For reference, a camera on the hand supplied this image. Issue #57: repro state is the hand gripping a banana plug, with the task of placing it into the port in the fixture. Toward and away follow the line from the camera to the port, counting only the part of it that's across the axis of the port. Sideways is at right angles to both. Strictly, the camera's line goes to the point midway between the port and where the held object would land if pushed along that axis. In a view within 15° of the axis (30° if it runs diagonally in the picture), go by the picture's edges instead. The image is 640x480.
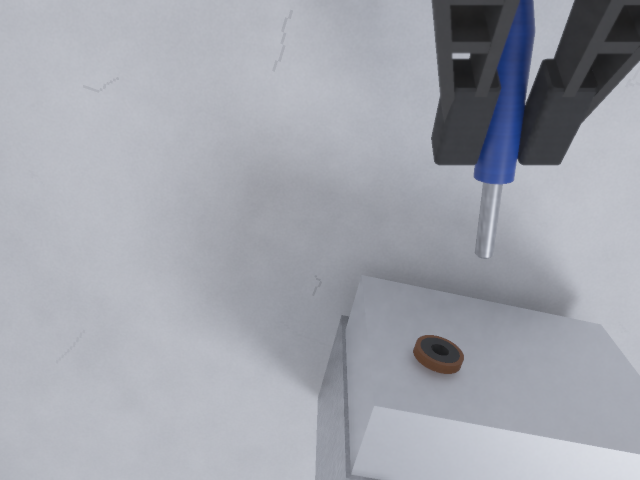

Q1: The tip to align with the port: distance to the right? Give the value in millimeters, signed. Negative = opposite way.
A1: -1.5

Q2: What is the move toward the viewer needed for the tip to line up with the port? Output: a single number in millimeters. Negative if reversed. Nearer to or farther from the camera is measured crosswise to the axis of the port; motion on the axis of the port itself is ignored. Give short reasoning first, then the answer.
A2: Tip at (483, 255), port at (440, 349)
Gap along the axis ≈ 28.8 mm
Pushed straight in, it lands at (443, 360)
Its miss has a component of 8.2 px toward the viewer
Scale that way ≈ 2.2 px/mm
Offset = 8.2 / 2.2 = 3.7 mm
=> -3.7

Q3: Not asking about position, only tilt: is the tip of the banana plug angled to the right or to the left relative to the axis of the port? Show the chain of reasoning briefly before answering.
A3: Tip at (483, 255)
30 mm back along its center line: (501, 119)
If it were straight, that would be at (535, 123)
The difference has a component of 33.3 px to the left
At about 5.23 px/mm, that's 33.3 / 5.23 = 6.4 mm
Its back end leans asin(6.4 / 30) = 12° that way, so its tip points to the right
=> right

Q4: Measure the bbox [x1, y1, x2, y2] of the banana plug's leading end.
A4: [477, 253, 490, 258]

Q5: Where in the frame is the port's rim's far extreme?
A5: (441, 345)

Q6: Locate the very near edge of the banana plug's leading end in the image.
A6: (482, 258)
